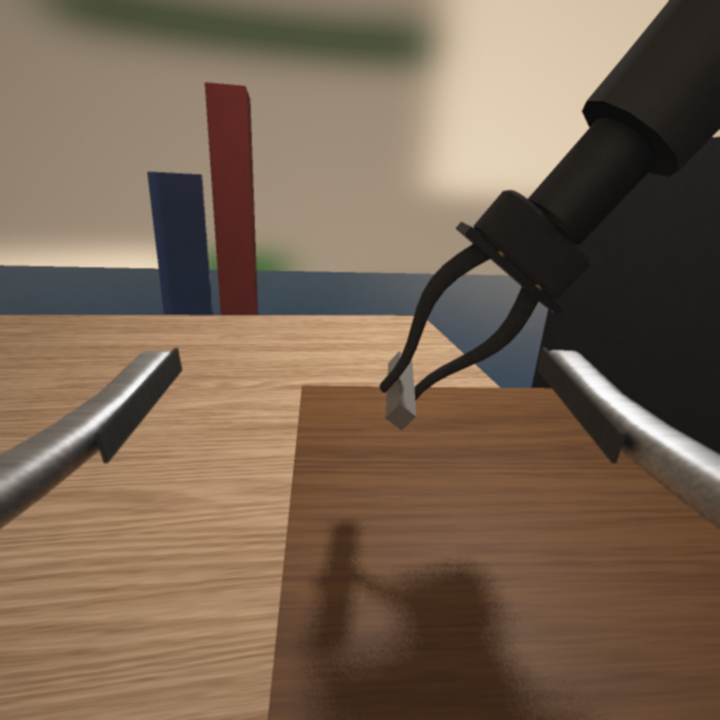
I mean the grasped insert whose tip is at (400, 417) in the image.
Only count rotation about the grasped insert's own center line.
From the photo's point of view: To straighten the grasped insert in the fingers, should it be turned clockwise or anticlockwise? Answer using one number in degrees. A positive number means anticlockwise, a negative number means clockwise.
0
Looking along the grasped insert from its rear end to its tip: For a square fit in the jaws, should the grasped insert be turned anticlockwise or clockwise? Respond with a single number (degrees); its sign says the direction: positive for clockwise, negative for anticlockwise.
0
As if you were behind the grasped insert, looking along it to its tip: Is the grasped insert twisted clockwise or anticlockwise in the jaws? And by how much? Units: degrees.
0°
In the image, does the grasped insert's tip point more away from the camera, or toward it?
Toward
